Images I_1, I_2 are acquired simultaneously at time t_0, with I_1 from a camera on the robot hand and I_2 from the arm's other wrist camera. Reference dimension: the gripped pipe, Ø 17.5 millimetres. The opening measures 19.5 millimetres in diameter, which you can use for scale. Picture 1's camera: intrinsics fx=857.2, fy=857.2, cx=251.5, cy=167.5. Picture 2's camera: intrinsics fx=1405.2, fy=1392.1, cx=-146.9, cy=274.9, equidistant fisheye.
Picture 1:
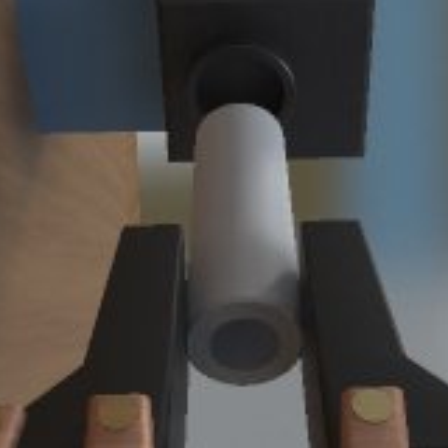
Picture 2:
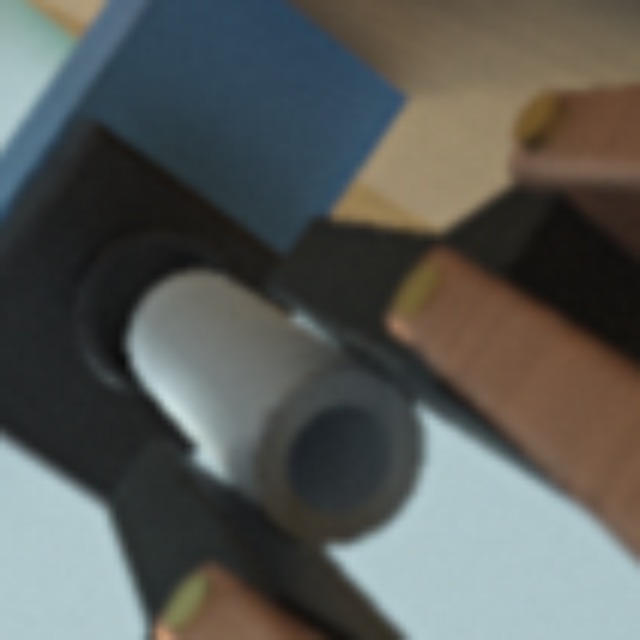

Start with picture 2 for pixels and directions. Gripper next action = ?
It's lined up and straight, so push it straight in.
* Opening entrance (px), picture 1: [240, 96]
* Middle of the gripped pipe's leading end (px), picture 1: [239, 142]
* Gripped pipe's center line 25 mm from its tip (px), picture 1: [241, 216]
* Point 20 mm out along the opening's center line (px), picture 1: [241, 143]
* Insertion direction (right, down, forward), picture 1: [-0.02, -0.54, 0.84]
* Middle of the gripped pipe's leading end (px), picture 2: [196, 339]
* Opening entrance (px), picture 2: [161, 313]
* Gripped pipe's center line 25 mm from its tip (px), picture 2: [248, 382]
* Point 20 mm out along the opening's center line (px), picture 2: [193, 340]
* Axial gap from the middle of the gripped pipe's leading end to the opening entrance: 20 mm
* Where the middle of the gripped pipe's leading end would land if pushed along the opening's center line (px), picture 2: [164, 312]
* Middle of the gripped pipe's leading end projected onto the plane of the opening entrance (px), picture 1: [238, 95]
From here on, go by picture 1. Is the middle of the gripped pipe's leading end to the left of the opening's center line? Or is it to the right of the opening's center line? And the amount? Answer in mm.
0 mm
